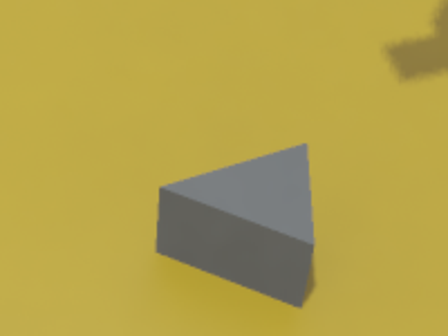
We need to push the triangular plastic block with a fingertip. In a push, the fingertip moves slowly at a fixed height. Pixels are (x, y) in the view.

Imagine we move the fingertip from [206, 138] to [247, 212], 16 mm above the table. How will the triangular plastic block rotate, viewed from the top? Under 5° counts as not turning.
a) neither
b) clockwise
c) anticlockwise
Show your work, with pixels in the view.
In the view, it goes mostly down.
The center of mass is at [255, 224].
The push's line passes through the center of mass.
Pushing down, through the center of mass, slides it with almost no turn.
Answer: a
